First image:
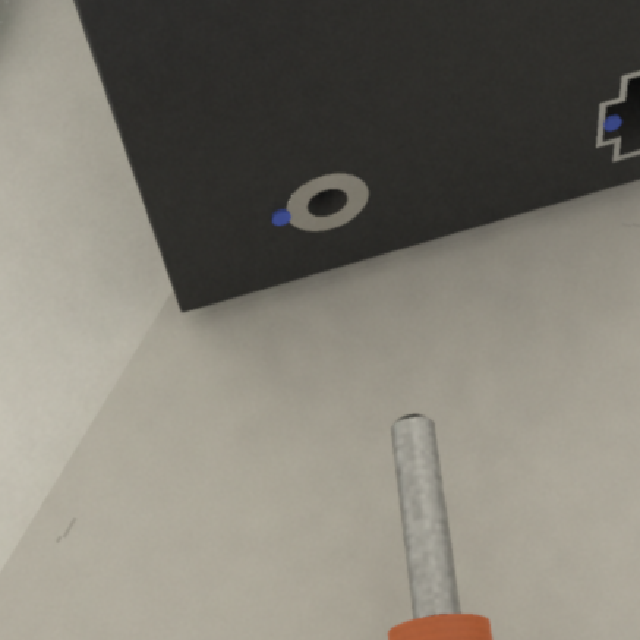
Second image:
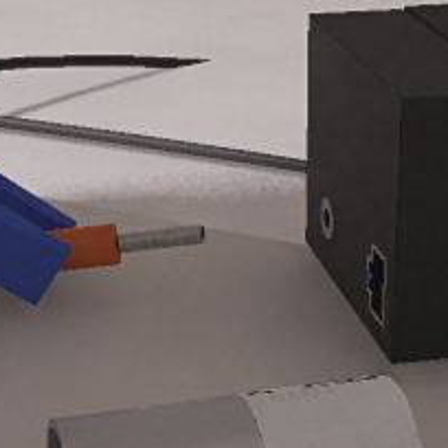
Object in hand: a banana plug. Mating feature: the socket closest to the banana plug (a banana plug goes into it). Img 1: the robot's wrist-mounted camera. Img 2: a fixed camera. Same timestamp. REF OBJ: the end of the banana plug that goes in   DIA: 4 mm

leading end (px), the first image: (411, 420)
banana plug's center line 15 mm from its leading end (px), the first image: (433, 590)
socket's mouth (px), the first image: (327, 202)
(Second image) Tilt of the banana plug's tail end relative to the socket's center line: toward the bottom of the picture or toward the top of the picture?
down
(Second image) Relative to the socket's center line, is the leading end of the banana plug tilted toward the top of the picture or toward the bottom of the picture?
up
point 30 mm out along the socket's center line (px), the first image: (418, 456)
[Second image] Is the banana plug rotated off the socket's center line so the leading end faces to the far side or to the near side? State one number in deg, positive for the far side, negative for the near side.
-13
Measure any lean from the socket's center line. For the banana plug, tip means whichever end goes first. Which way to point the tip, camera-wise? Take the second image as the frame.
Away from the camera.
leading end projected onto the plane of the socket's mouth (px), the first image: (334, 206)
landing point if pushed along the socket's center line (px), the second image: (327, 223)
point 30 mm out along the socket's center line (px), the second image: (184, 230)
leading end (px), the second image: (204, 233)
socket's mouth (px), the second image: (327, 218)
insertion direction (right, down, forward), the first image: [-0.29, -0.70, 0.65]
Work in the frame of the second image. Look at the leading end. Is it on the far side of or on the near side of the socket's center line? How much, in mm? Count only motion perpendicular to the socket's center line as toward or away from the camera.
near side, 0.3 mm
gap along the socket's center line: 26.0 mm
